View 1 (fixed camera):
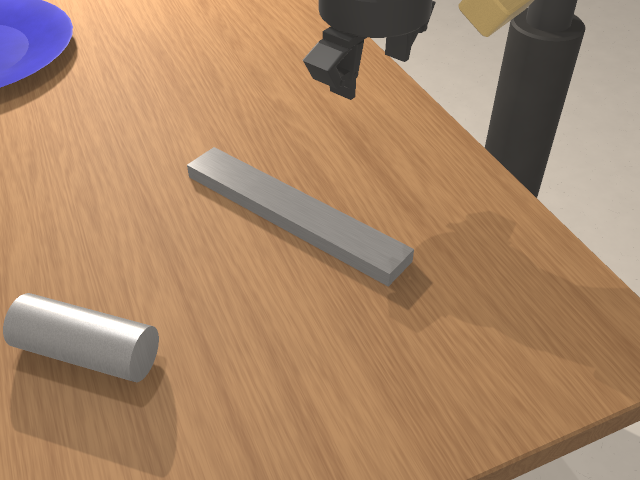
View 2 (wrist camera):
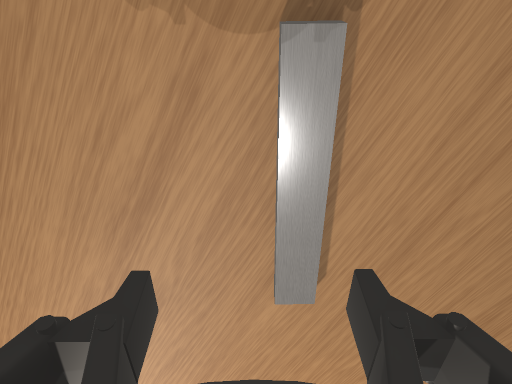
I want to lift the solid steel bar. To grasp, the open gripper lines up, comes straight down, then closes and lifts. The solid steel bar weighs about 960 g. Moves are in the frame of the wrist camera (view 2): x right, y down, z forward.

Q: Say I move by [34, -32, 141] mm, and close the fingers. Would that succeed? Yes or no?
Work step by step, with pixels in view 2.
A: Open fingertips: [258, 192] and [343, 192]
Their height above the table: 9 mm
Way in: clear.
The fingers overlap it by 6 mm from their tips.
Width at the pads: 36 mm
Once gripped, the pads press on it head-on.
Weight: about 960 g
Center of mass: [300, 193], 2 mm horizontally from the middle of where it's gripped
The pads can hold that.
Answer: Yes

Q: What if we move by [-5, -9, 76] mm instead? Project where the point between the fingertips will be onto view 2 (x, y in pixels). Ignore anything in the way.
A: [244, 233]

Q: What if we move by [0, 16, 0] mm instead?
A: [252, 340]

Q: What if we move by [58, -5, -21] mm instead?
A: [475, 294]

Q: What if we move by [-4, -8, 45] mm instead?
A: [245, 243]

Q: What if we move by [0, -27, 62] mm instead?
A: [253, 202]

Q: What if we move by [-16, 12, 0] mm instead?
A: [203, 327]

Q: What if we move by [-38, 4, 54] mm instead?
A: [175, 266]
